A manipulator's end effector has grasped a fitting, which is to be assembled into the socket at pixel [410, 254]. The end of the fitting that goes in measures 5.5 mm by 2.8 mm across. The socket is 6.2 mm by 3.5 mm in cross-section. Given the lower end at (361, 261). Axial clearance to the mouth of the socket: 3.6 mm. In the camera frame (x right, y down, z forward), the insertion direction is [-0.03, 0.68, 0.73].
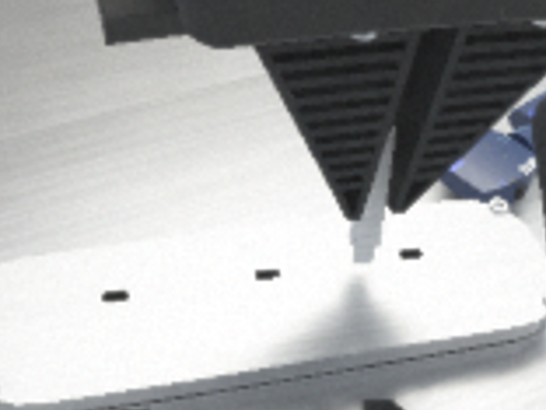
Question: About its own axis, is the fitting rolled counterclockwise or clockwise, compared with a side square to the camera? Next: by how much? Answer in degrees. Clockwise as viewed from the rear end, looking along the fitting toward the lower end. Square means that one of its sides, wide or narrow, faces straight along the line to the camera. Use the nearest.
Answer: Hard to tell from this view: somewhere between 23° clockwise and 33° counterclockwise. I'd look again from closer, or from another side.
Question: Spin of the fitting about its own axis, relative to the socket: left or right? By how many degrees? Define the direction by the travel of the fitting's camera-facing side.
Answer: Unclear from this view: somewhere between 35° left and 21° right. I'd look again from closer, or from another side.
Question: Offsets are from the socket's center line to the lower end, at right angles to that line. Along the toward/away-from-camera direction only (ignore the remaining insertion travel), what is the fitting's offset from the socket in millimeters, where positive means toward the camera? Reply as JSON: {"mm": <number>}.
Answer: {"mm": 9.9}
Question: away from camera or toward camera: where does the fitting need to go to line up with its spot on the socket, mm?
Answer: away from camera, 9.9 mm
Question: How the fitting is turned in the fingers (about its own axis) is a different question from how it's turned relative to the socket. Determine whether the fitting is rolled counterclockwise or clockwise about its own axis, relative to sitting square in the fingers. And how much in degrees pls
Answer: Can't tell exactly from this view: somewhere between 32° clockwise and 25° counterclockwise. I'd look again from closer, or from another side.
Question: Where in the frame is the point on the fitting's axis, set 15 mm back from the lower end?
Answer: (367, 216)
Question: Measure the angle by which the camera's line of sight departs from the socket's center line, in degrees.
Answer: 47
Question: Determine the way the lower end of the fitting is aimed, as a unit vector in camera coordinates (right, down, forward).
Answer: [-0.01, 0.67, 0.74]
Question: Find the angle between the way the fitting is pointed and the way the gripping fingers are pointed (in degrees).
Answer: 6
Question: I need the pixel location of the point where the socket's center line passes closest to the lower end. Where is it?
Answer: (412, 243)
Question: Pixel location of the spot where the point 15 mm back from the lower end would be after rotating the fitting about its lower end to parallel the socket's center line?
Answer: (369, 216)
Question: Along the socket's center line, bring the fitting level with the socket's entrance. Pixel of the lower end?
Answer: (360, 271)
